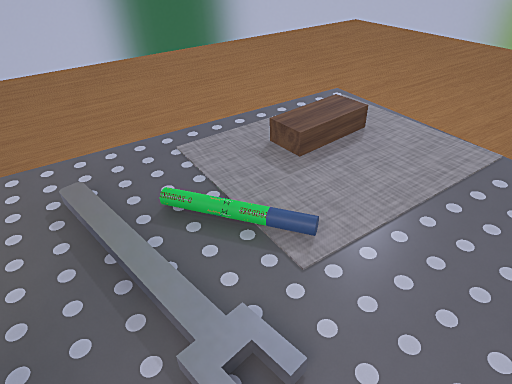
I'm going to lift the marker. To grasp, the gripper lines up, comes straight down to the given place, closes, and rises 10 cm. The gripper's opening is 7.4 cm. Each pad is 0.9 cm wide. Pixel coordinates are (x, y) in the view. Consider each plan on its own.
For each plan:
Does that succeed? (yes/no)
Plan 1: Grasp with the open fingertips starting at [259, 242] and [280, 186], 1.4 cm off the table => no
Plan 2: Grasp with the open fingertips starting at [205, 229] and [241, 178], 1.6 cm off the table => no
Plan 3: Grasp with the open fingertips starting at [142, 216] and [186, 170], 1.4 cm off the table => no
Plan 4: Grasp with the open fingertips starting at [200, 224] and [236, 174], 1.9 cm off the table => no
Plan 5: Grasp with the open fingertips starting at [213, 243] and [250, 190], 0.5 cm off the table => yes
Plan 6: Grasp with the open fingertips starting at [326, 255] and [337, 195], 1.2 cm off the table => no
